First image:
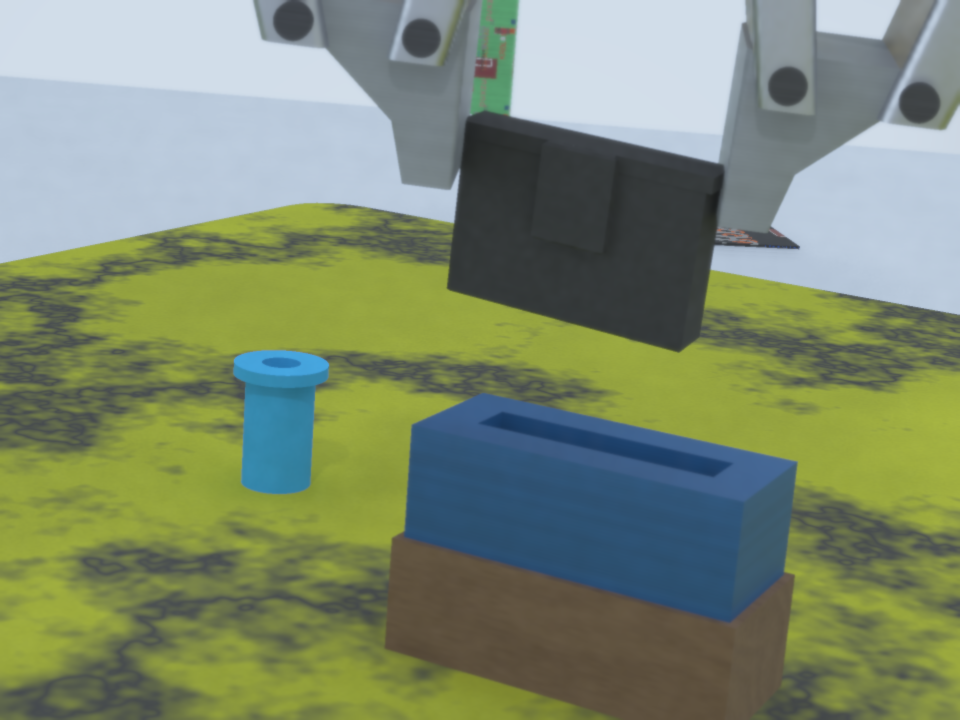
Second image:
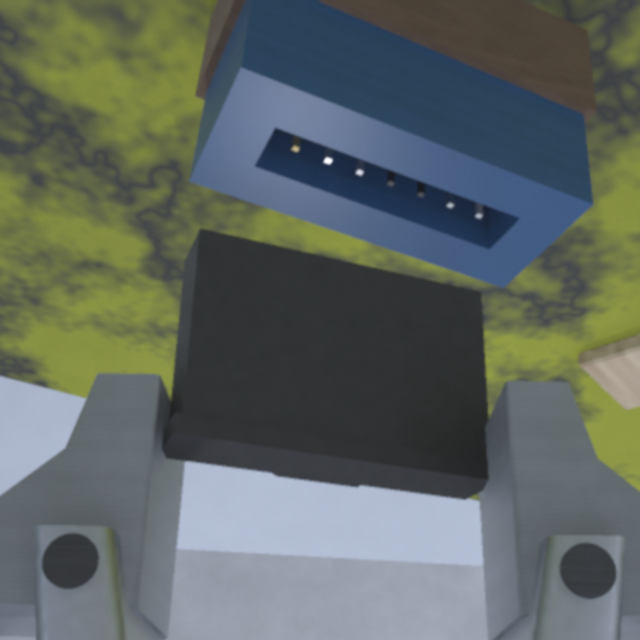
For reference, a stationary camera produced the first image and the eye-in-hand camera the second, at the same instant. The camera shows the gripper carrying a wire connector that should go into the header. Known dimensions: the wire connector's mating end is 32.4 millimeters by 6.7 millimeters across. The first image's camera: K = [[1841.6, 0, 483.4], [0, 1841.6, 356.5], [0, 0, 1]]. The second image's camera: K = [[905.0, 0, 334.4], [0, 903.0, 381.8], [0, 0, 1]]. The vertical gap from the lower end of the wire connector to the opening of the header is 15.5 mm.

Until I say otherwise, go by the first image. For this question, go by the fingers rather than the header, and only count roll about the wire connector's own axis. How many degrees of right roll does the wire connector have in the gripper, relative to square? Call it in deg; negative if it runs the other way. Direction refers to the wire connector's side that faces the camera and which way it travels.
-21

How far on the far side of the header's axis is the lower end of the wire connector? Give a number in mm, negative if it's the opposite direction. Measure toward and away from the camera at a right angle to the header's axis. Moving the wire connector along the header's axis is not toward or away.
+3.5

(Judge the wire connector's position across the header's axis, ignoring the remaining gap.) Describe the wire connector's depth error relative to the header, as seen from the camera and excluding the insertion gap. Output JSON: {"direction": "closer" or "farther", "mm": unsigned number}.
{"direction": "farther", "mm": 3.5}

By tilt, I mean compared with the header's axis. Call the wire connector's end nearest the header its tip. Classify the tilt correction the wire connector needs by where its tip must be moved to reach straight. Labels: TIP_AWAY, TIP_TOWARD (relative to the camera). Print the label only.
TIP_TOWARD

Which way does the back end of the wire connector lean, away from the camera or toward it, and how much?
Toward the camera, 6 degrees.

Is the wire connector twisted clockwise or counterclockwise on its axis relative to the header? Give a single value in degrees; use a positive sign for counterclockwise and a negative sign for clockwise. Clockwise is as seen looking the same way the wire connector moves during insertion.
+2

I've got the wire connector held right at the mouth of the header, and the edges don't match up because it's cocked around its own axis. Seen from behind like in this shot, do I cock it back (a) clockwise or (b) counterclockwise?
a

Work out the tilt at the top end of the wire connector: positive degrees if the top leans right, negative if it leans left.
+3°
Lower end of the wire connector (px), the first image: (570, 314)
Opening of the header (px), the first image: (603, 443)
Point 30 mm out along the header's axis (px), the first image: (625, 211)
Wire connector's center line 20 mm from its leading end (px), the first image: (591, 162)
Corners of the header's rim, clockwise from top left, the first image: (477, 423), (502, 411), (734, 463), (713, 477)
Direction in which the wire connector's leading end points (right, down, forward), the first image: [-0.11, 0.93, 0.36]
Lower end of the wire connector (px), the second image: (336, 274)
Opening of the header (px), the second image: (390, 192)
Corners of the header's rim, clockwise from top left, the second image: (275, 127), (520, 218), (489, 249), (254, 166)
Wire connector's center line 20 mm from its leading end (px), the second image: (333, 445)
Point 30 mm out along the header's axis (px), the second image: (381, 408)
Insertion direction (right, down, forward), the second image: [0.06, -0.86, 0.50]
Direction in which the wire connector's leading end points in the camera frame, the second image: [0.02, -0.91, 0.41]
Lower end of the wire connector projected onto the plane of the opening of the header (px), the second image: (344, 170)
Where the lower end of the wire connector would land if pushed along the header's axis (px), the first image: (560, 430)

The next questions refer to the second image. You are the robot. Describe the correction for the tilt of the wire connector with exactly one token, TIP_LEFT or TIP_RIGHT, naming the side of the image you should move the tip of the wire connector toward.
TIP_RIGHT

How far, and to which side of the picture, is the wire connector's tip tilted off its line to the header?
3° to the left
